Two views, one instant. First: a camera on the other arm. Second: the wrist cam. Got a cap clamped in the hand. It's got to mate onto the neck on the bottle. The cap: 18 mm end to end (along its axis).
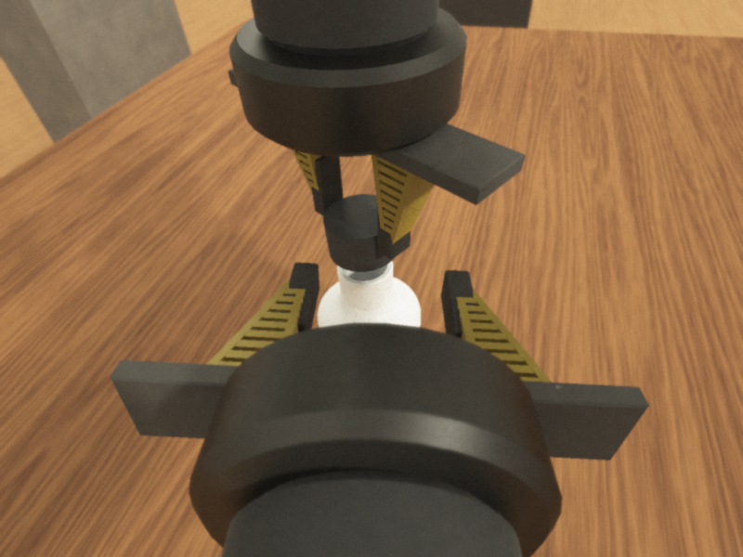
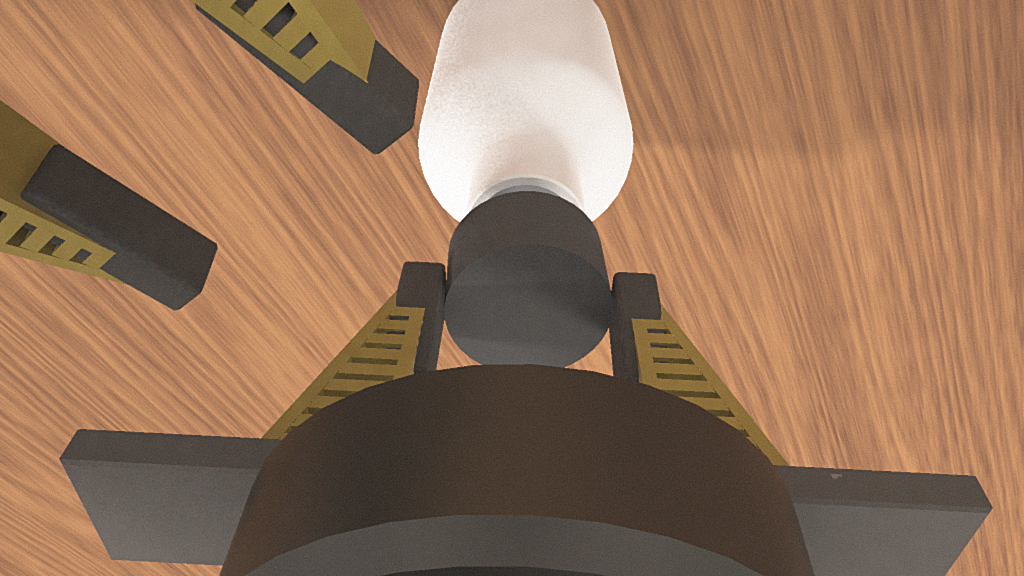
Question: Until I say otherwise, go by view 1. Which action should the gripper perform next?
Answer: It's lined up and straight, so guide it straight on.
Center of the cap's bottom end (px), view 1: [364, 248]
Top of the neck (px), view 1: [364, 264]
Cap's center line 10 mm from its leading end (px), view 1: [361, 231]
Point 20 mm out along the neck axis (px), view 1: [361, 231]
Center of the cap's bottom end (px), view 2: [525, 256]
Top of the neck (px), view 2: [525, 228]
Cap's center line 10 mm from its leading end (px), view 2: [526, 286]
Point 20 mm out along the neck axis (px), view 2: [525, 284]
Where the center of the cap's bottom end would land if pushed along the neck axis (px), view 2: [525, 229]
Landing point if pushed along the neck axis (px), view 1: [365, 264]
